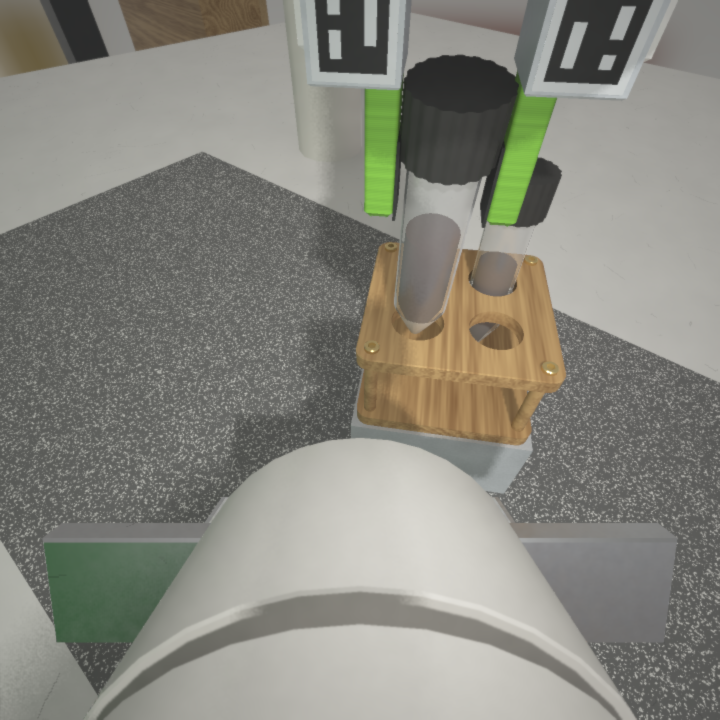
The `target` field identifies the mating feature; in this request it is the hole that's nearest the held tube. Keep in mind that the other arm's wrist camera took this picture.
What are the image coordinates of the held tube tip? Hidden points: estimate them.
[415, 329]
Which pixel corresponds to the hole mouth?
[417, 321]
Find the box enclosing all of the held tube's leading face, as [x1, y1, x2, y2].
[409, 324, 421, 333]
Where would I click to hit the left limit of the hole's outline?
[391, 317]
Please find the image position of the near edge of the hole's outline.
[414, 340]
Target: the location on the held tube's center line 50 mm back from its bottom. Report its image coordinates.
[435, 217]
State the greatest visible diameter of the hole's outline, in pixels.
53 px
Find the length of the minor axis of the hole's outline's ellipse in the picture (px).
36 px
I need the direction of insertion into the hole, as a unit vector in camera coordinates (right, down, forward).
[0.00, 0.64, 0.76]
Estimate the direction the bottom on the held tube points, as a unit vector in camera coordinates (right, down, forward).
[0.01, 0.51, 0.86]
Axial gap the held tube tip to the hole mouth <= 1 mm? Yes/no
yes
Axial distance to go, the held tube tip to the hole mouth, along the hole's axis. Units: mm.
0.9 mm
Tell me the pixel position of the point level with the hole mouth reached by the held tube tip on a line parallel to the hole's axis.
[414, 330]
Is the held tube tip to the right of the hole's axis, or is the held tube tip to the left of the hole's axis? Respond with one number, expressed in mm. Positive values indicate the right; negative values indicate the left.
-0.5
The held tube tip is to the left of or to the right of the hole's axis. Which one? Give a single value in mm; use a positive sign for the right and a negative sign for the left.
-0.5
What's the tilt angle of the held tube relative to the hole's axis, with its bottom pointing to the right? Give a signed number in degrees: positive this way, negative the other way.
-1
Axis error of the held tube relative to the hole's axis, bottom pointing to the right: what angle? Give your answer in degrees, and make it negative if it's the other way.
-1
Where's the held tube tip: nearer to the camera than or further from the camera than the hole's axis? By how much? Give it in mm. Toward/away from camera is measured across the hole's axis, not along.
nearer, 5.1 mm
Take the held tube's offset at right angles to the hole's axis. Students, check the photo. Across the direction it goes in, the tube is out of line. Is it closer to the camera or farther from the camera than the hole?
Closer
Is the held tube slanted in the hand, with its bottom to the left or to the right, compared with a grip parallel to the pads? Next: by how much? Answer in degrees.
left, 1°
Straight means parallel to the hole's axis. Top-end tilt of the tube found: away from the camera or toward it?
The top end is tilted 10° toward the camera.
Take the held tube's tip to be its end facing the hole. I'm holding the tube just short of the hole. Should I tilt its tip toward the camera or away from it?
Toward the camera.
